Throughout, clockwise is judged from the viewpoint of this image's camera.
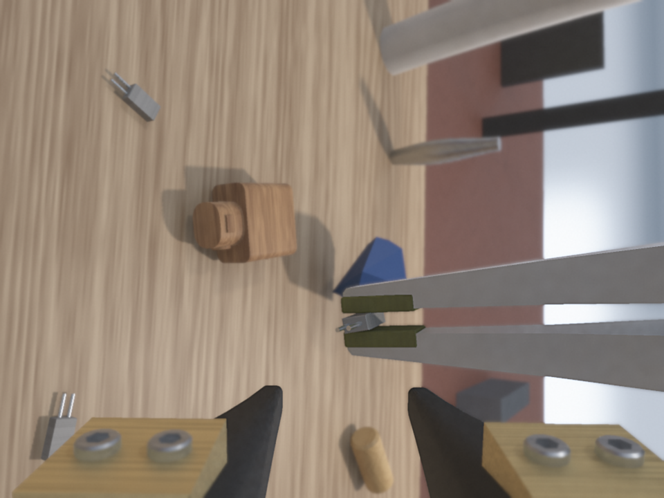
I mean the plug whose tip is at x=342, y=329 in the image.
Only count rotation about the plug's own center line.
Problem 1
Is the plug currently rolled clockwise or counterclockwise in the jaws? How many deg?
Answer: 8° counterclockwise

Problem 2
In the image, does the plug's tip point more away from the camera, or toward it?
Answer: Toward
